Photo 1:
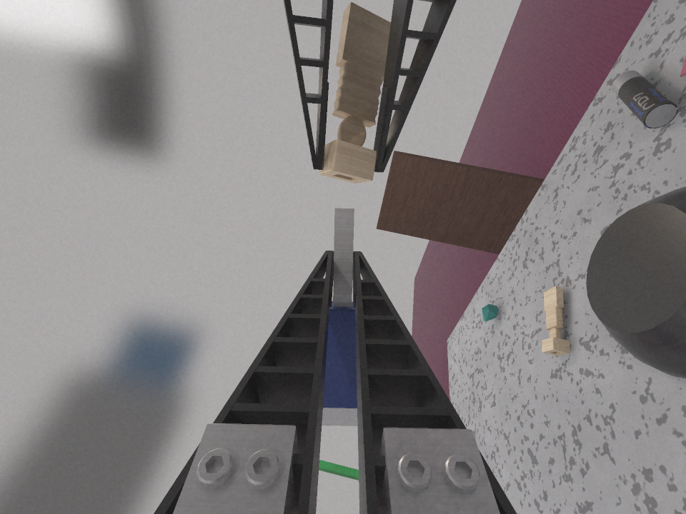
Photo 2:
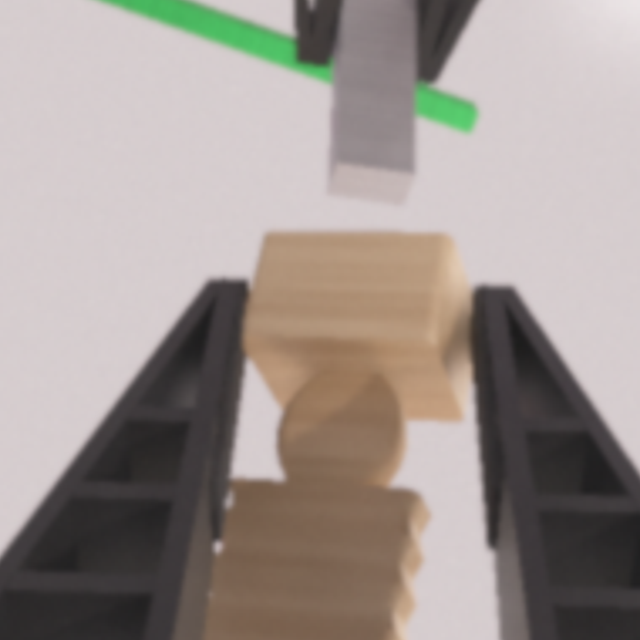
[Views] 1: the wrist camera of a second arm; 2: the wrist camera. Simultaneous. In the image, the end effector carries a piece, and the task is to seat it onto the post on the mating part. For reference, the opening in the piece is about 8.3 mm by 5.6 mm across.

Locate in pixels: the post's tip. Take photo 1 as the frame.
(344, 208)
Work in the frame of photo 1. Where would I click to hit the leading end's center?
(344, 177)
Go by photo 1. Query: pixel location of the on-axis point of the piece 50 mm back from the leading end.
(365, 45)
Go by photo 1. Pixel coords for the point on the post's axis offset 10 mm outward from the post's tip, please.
(345, 182)
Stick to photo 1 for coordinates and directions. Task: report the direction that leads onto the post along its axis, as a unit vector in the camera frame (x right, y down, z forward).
[-0.02, 0.99, 0.15]
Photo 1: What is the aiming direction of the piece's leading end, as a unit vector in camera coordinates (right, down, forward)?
[-0.16, 0.99, 0.05]
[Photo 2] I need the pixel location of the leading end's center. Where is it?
(374, 274)
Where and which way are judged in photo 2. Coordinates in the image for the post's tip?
(371, 185)
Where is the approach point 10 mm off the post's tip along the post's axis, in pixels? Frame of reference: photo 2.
(369, 270)
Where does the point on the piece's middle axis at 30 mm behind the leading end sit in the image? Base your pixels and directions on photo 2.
(312, 584)
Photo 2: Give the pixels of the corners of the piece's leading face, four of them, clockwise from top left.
(260, 228), (452, 230), (482, 318), (305, 314)
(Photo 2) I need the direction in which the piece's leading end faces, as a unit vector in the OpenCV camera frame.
[0.18, -0.86, 0.47]
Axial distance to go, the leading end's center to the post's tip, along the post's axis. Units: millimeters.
11.9 mm
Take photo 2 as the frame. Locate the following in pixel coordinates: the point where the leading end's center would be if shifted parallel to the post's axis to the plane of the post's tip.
(376, 172)
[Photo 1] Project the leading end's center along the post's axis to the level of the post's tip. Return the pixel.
(344, 208)
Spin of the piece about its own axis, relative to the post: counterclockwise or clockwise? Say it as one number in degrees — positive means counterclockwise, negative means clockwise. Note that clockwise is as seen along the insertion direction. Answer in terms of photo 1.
25
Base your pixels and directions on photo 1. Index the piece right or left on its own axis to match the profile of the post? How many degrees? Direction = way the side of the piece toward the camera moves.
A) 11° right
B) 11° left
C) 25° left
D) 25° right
C
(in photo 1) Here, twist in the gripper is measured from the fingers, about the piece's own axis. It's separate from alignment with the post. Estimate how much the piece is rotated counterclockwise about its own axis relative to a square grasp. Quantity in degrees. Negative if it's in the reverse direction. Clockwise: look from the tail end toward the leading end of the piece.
15
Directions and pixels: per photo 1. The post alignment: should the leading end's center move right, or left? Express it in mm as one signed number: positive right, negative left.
0.1
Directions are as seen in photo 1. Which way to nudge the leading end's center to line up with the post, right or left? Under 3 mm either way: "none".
none
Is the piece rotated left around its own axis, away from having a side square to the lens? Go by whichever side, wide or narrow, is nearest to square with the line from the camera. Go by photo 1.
no
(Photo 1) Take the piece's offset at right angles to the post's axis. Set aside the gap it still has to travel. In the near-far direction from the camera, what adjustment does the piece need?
Move it farther from the camera.
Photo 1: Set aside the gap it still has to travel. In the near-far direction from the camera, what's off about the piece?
It's too near the camera.
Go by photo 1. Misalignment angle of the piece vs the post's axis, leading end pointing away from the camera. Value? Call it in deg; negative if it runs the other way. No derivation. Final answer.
-5
